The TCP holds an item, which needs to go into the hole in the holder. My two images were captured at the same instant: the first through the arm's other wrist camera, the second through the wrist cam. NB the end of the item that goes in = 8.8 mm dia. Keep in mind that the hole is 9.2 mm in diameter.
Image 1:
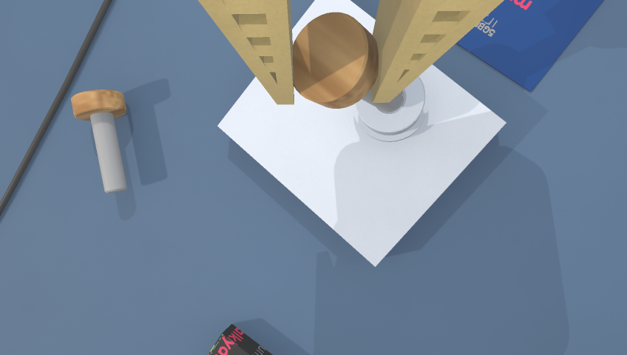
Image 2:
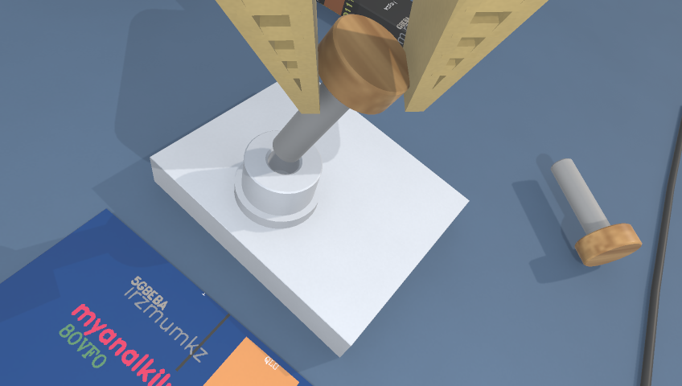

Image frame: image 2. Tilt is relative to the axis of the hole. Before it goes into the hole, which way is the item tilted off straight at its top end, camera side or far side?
Camera side

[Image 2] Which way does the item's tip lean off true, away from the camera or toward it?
Away

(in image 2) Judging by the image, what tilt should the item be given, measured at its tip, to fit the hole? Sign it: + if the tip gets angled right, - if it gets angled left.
19.4°

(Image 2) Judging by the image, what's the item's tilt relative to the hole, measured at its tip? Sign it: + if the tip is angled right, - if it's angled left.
-19.4°

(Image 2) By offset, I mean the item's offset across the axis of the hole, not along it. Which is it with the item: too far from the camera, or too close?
Too far from the camera, 0.8 mm.

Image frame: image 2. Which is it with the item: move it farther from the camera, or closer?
Move it closer to the camera, 0.8 mm.

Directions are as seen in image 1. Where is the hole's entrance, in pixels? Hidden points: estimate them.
x=389, y=97

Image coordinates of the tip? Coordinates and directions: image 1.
x=389, y=98

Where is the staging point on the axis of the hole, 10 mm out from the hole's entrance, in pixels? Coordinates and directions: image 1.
x=389, y=91

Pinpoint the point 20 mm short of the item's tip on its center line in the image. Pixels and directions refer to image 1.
x=364, y=81

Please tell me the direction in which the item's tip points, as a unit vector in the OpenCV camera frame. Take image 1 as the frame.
[0.51, 0.05, 0.86]

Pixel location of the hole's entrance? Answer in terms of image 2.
x=284, y=159

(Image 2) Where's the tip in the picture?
x=286, y=149

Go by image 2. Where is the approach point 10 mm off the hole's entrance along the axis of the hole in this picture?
x=289, y=137

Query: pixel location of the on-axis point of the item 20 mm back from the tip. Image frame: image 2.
x=322, y=110

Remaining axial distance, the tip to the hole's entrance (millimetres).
3.7 mm

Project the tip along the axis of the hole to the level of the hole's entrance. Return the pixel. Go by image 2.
x=284, y=157

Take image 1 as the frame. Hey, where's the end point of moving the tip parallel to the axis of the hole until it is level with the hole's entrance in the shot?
x=389, y=100

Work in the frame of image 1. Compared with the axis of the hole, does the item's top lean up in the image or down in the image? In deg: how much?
4.1° up

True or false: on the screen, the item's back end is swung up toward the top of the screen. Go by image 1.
True
